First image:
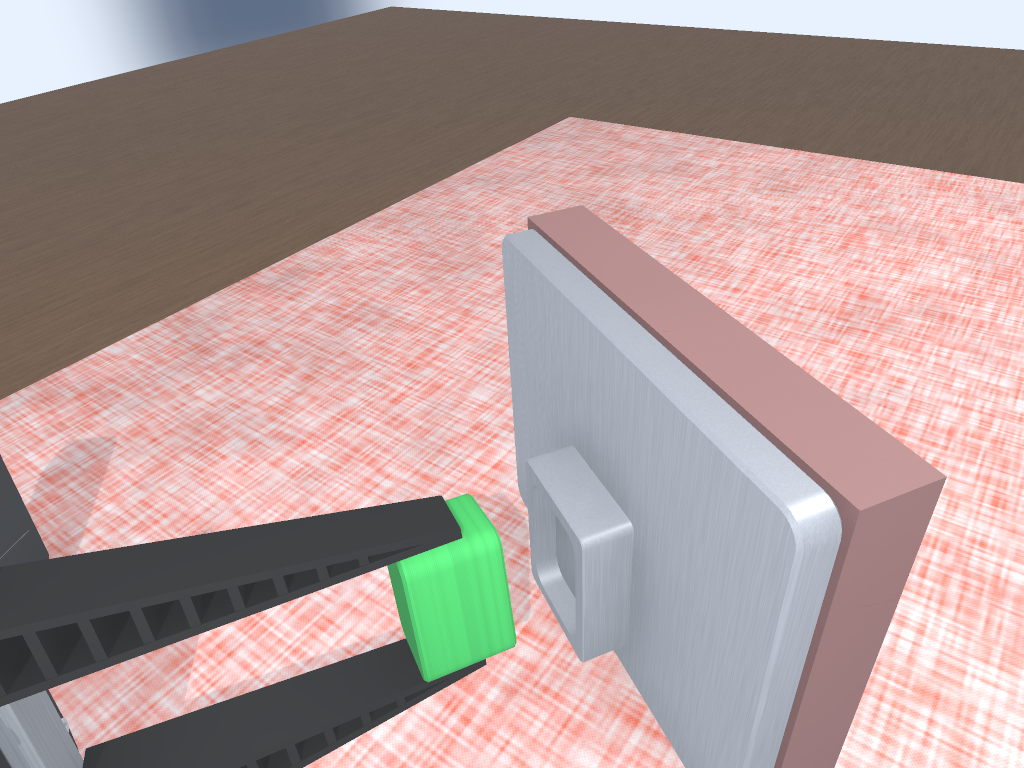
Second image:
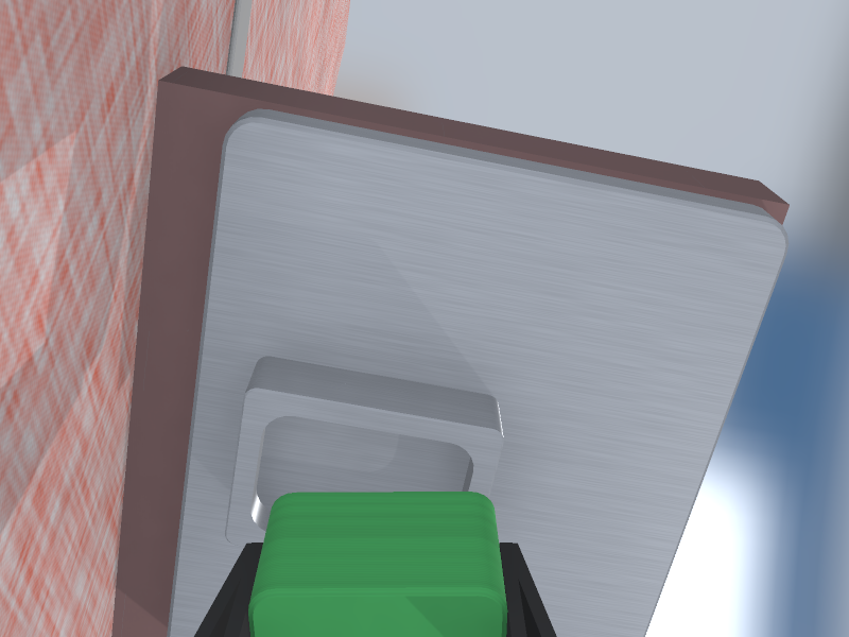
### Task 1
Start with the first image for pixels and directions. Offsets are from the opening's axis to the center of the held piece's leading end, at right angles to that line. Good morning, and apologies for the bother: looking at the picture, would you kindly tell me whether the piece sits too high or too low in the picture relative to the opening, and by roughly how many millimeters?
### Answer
Too high, by 4.0 mm

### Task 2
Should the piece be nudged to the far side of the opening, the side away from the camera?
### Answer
Yes

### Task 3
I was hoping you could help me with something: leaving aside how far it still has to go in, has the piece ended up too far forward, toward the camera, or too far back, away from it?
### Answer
forward

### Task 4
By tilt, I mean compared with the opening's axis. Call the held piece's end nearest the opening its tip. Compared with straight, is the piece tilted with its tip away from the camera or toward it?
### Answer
It's tilted with its tip away from the camera.

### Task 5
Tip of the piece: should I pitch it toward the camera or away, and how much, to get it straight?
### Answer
Toward, 2°
